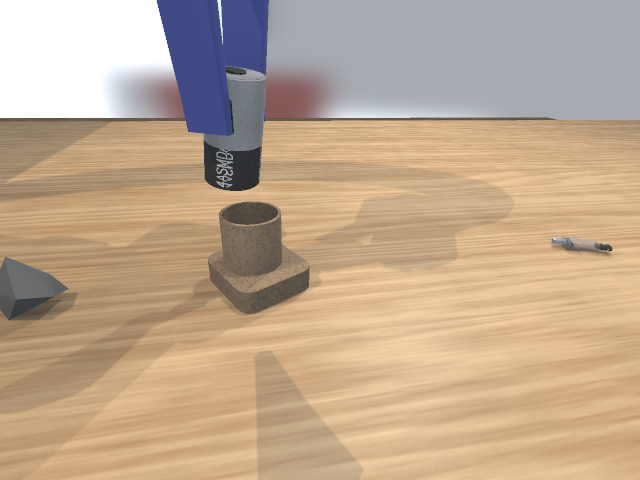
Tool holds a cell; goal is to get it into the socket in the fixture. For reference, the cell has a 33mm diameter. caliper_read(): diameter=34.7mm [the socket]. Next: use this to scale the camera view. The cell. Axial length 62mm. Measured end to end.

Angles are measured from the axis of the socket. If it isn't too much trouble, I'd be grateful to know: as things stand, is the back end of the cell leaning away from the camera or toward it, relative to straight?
Toward

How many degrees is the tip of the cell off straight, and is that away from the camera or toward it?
8°, away from the camera

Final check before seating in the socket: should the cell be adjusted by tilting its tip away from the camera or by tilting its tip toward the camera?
It should be adjusted by tilting its tip 8° toward the camera.

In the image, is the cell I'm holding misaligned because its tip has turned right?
No

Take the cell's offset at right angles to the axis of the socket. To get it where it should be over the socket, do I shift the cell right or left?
right

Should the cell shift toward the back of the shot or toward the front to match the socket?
Toward the front

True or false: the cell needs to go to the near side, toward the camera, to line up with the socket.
True
